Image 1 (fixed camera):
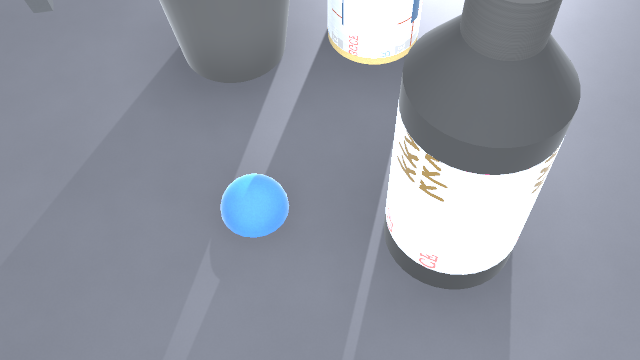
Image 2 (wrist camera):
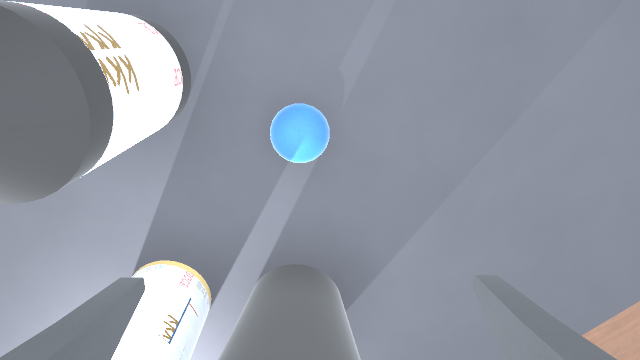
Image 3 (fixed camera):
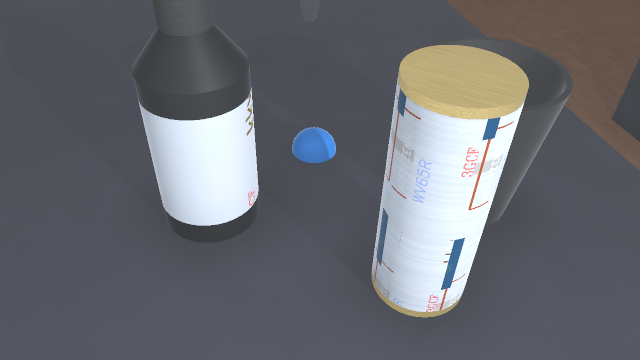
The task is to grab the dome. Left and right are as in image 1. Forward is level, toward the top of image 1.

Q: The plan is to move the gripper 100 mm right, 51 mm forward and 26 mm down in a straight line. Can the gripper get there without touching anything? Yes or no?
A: Yes
